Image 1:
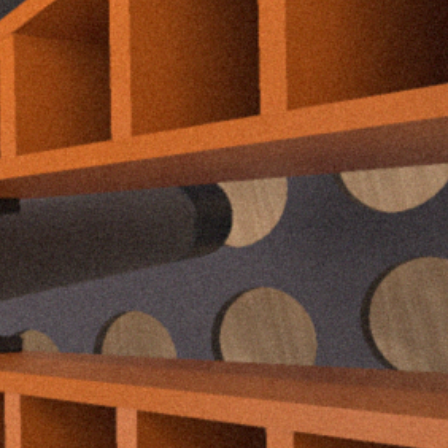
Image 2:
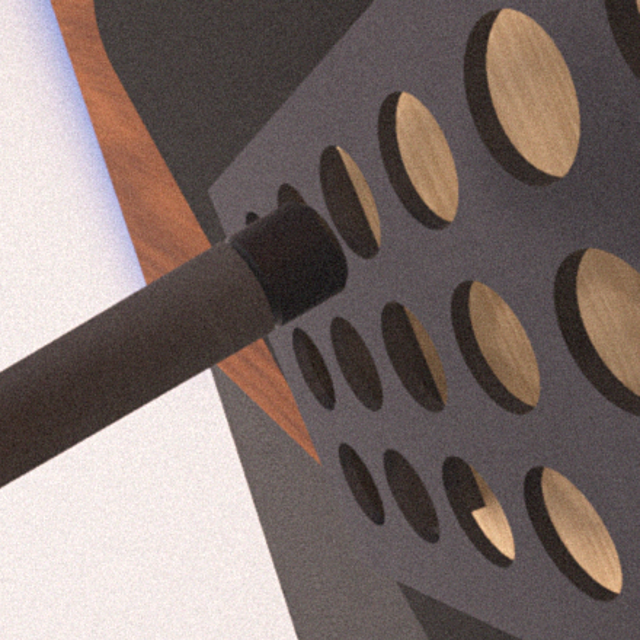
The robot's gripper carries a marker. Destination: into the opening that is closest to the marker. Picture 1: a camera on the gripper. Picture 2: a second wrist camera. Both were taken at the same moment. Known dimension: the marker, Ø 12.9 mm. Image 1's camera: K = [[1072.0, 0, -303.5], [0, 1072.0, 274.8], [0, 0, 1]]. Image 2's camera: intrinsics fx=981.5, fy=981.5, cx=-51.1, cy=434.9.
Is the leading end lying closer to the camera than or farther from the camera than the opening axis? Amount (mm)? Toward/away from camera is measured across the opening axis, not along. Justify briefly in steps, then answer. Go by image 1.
Image 1: leading end at [198, 215], opening at [234, 192]
Image 2: leading end at [321, 242], opening at [415, 162]
Let g be the gap along the axis, d the offset away from image 1's camera, and s the offset downward in image 1
s ≈ 3.8 mm
In image 1 it looks 4.7 mm out along the axis: 0.56 g + 0.83 d - 0.01 s = 4.7
In image 2 it looks 12.5 mm out along the axis: 0.91 g + 0.4 d + 0.08 s = 12.5
Solving: g = 15.5 mm, d = -4.7 mm
Final answer: Closer, 4.7 mm

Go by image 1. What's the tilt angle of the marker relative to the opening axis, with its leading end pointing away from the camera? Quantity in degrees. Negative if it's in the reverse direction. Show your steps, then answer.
Leading end at [198, 215]
30 mm back along its center line: [67, 240]
If it were straight, that would be at [63, 211]
The difference has a component of 4.1 px closer to the camera
At about 5.57 px/mm, that's 4.1 / 5.57 = 0.7 mm
Its rear end leans asin(0.7 / 30) = 1° that way, so its leading end points farther from the camera
Final answer: 1

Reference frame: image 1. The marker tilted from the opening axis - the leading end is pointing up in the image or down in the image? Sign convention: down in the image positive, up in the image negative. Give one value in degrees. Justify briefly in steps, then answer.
Leading end at [198, 215]
30 mm back along its center line: [67, 240]
If it were straight, that would be at [63, 211]
The difference has a component of 28.2 px down in the image
At about 7.05 px/mm, that's 28.2 / 7.05 = 4.0 mm
Its rear end leans asin(4.0 / 30) = 8° that way, so its leading end points up in the image
Final answer: -8
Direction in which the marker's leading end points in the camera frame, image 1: [0.85, -0.15, 0.50]
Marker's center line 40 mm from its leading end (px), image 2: [38, 407]
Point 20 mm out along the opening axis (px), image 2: [264, 226]
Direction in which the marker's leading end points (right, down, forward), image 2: [0.86, -0.50, -0.09]
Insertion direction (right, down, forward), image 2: [0.92, -0.38, -0.08]
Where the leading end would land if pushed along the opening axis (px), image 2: [442, 192]
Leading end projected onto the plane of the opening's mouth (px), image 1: [258, 216]
